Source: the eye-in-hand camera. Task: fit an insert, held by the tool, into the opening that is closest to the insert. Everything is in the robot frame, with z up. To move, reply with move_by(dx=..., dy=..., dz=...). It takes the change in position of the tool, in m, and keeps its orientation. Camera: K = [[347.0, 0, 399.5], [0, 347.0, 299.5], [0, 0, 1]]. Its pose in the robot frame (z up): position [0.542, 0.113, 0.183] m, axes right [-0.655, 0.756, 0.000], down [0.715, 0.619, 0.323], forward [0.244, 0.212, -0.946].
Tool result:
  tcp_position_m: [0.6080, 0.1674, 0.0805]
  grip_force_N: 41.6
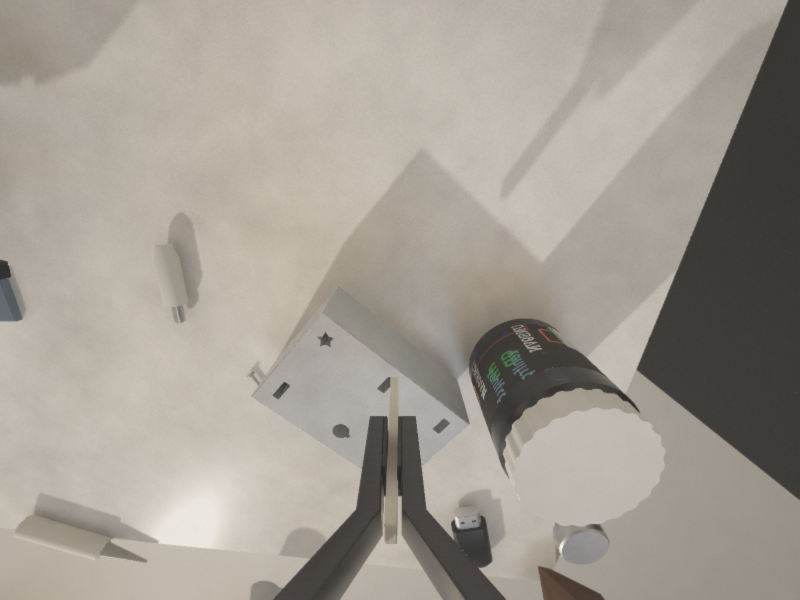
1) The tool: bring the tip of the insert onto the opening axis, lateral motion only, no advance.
move_by(dx=0.0066, dy=0.0002, dz=0.0000)

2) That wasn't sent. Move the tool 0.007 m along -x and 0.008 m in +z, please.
move_by(dx=-0.0070, dy=0.0000, dz=0.0080)

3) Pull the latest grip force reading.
41.6 N
